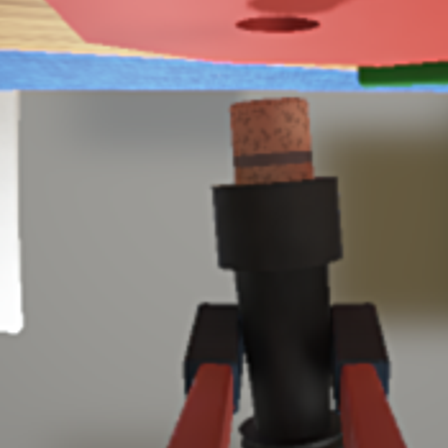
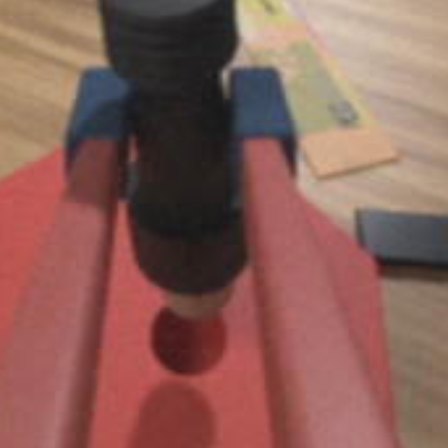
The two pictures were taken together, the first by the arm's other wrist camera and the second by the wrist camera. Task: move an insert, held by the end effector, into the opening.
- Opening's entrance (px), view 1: [278, 25]
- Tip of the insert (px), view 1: [268, 102]
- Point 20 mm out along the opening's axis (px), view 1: [278, 127]
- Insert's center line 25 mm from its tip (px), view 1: [278, 230]
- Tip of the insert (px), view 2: [198, 285]
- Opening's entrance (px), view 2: [188, 335]
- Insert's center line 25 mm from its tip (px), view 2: [189, 204]
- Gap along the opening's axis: 15 mm
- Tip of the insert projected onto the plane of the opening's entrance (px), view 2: [197, 328]
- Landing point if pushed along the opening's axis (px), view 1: [268, 26]
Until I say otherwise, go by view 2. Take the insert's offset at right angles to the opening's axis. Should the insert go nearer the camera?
Yes
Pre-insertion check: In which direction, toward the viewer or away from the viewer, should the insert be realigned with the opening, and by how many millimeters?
Toward the viewer, 2 mm
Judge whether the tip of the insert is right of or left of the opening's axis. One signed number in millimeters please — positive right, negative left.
2
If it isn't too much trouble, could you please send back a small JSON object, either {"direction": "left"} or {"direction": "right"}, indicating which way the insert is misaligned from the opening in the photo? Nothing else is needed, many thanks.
{"direction": "right"}
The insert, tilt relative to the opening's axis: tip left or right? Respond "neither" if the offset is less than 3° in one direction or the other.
Right
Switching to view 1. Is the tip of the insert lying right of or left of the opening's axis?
Left
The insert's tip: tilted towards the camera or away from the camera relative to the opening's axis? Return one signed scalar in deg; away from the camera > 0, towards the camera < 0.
0
